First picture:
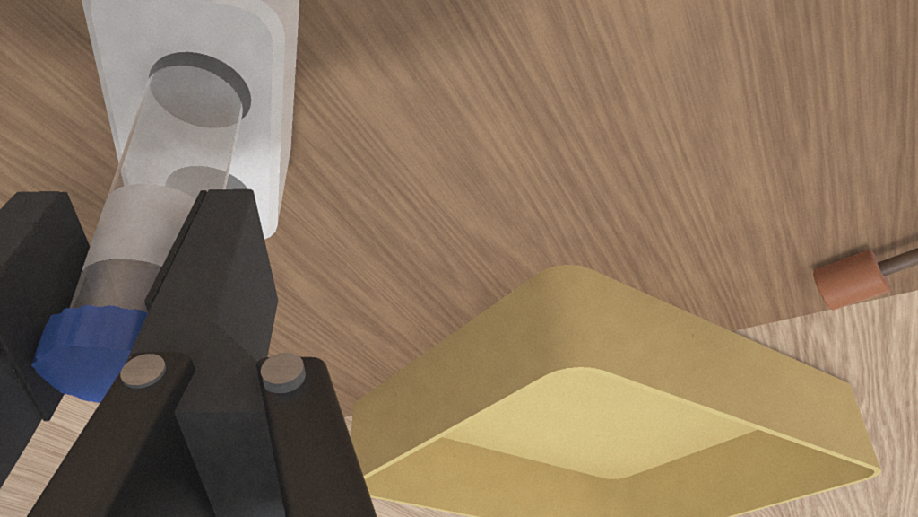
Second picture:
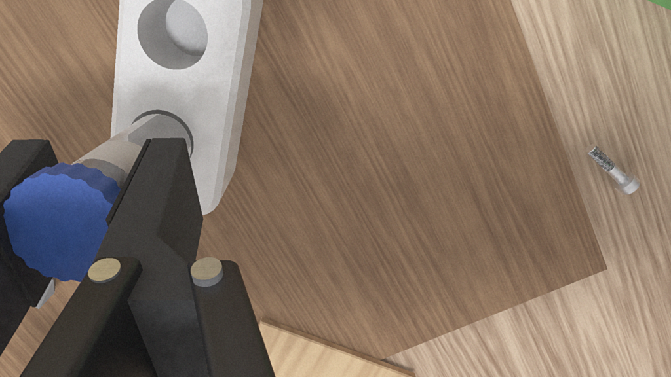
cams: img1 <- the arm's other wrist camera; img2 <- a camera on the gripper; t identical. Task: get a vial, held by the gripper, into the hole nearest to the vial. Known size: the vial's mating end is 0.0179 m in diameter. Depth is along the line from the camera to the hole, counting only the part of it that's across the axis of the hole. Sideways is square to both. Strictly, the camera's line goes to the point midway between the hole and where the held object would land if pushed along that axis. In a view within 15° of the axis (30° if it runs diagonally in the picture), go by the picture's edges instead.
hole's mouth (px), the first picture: (200, 92)
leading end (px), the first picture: (195, 98)
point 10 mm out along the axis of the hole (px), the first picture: (189, 128)
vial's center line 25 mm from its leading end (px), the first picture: (167, 200)
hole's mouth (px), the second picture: (161, 141)
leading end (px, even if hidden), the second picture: (161, 143)
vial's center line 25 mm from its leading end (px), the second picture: (129, 171)
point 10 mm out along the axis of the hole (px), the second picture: (150, 152)
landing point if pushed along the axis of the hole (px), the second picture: (163, 141)
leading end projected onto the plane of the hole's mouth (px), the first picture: (197, 92)
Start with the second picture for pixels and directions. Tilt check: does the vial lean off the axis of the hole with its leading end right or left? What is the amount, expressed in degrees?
0°
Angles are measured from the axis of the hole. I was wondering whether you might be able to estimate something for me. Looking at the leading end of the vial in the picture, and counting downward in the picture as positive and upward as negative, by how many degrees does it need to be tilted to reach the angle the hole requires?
-2°
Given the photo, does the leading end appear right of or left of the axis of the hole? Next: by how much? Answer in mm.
0.6 mm right
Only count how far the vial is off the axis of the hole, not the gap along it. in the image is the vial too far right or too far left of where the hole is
too far right
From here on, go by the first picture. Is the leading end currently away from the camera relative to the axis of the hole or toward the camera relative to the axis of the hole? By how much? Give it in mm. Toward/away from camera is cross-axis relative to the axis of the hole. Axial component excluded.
0.3 mm away
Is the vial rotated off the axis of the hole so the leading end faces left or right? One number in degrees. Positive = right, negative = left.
-1
